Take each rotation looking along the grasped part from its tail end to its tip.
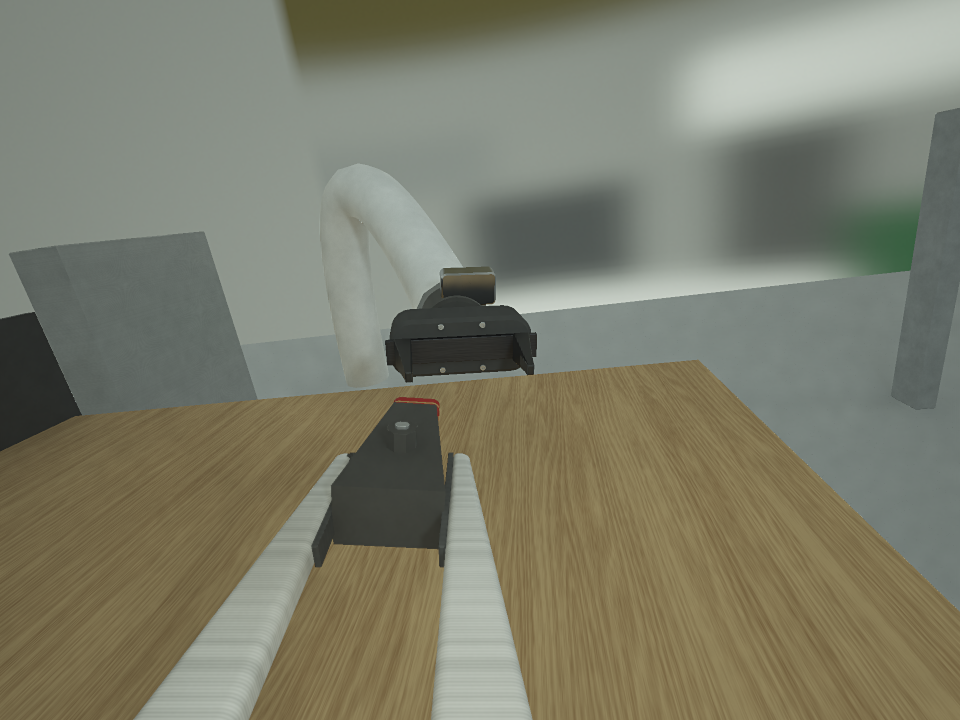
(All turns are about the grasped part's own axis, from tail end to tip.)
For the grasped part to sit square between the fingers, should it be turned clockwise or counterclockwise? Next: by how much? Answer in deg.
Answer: 4 deg counterclockwise
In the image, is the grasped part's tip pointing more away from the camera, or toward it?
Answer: away
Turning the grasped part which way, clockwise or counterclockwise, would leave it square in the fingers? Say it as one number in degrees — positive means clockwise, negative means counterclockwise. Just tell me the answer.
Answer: -4
